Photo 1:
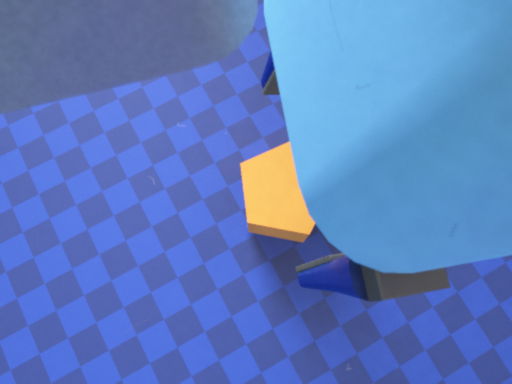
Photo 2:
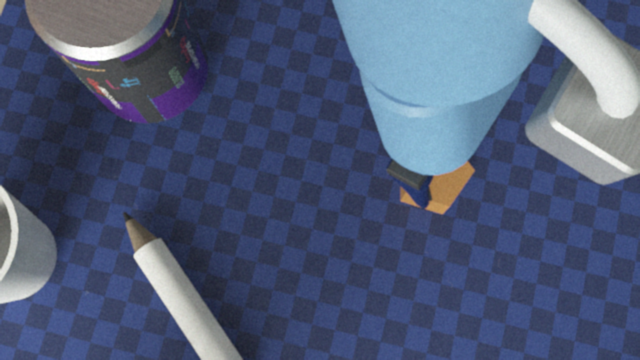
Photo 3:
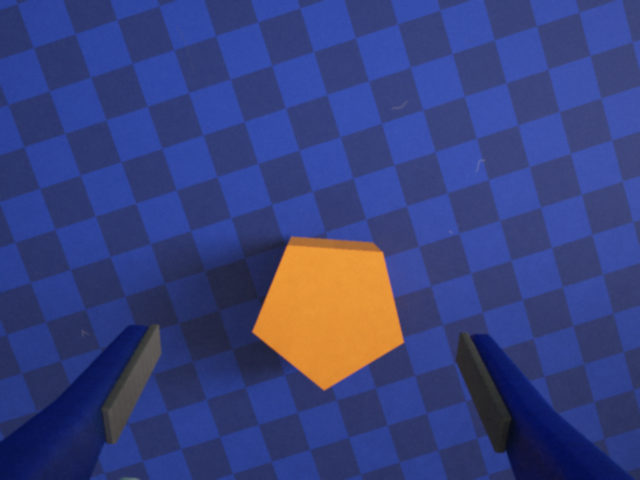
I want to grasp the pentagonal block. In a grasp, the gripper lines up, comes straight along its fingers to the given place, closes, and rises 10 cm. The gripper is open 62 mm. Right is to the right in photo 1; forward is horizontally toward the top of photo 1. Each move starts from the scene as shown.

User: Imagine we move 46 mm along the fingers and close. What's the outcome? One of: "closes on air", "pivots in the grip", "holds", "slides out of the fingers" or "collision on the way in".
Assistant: holds

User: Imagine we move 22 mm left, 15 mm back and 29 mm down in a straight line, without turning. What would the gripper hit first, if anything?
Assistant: Nothing

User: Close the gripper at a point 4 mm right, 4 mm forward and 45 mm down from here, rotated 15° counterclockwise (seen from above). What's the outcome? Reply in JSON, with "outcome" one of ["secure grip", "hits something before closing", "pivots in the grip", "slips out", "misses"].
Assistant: {"outcome": "secure grip"}

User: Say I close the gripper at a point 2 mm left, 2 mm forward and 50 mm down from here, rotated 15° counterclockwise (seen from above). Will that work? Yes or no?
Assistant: Yes

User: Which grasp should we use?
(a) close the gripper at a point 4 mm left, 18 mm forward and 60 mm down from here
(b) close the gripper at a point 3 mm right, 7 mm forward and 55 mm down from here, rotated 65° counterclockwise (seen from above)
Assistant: (b)

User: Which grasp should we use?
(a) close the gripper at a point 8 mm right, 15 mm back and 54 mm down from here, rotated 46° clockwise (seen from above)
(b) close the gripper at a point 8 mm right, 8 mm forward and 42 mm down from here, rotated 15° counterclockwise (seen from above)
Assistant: (b)

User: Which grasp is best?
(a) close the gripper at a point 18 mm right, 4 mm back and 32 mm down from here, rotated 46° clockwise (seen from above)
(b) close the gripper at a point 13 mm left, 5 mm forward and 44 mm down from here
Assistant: (b)
